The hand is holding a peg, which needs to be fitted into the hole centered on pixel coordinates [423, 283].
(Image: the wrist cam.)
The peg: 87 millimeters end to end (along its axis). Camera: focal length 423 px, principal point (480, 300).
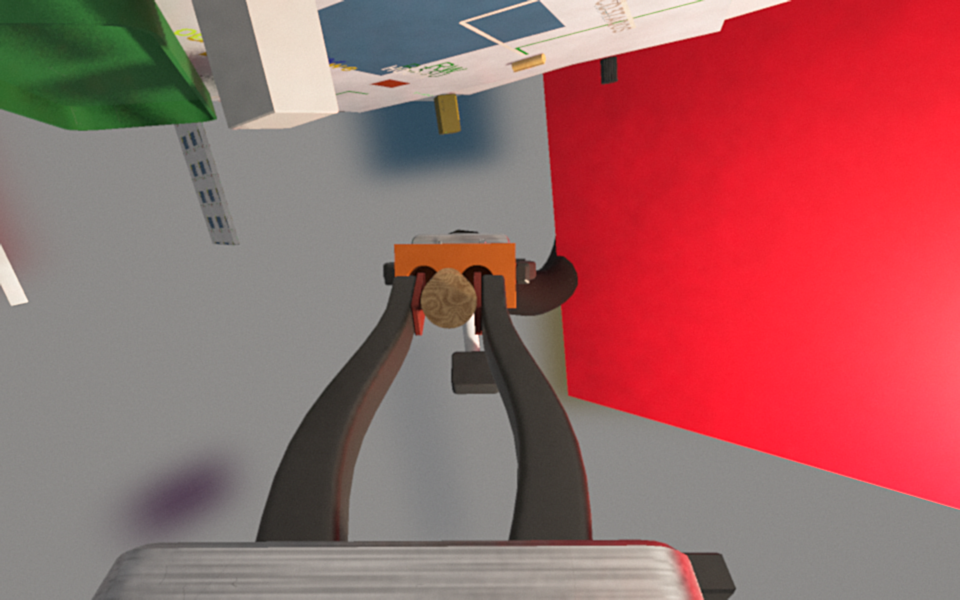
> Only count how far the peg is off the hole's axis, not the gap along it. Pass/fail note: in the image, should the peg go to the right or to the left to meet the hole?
To the left
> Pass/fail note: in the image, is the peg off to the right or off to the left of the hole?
Off to the right
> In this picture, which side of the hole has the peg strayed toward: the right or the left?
It has strayed toward the right.
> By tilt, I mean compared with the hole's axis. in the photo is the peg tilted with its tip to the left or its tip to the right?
left
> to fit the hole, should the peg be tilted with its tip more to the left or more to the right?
right
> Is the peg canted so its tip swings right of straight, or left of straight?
Left
